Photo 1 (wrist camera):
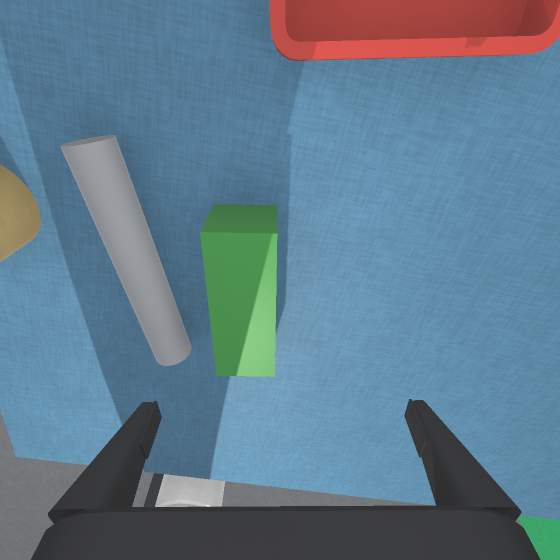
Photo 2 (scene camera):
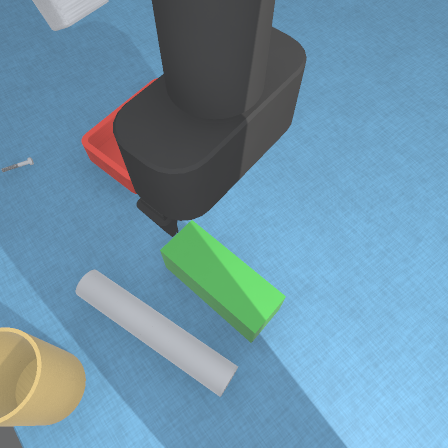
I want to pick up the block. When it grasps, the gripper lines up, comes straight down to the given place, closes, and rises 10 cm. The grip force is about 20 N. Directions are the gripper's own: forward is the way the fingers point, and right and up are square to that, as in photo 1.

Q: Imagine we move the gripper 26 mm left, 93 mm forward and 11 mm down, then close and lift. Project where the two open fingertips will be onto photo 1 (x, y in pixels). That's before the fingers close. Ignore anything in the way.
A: (166, 298) and (318, 297)

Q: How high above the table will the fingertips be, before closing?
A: 53 mm

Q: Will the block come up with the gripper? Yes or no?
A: No

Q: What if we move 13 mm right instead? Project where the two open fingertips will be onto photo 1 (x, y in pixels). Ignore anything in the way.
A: (192, 409) and (439, 407)

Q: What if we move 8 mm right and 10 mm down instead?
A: (183, 423) and (421, 422)

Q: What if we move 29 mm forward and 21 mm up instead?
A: (169, 322) and (394, 320)

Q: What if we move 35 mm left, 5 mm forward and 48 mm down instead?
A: (111, 463) and (314, 462)
